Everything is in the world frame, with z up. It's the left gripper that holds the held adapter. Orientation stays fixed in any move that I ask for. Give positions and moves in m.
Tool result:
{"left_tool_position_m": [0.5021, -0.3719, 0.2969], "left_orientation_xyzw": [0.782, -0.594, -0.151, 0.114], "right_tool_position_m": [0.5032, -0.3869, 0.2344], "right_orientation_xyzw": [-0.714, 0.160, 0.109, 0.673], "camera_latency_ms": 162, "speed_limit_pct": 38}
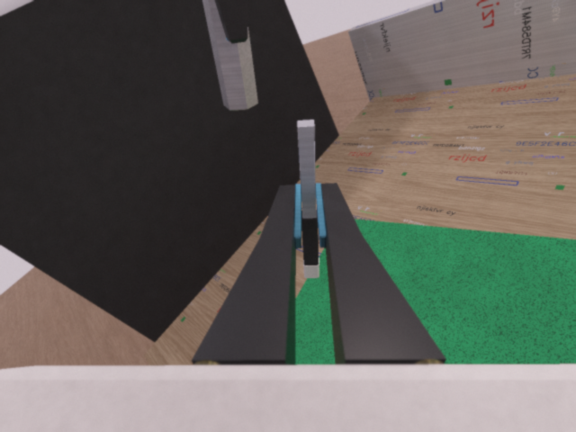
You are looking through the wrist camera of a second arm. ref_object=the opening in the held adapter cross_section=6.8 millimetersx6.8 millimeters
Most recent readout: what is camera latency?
162 ms
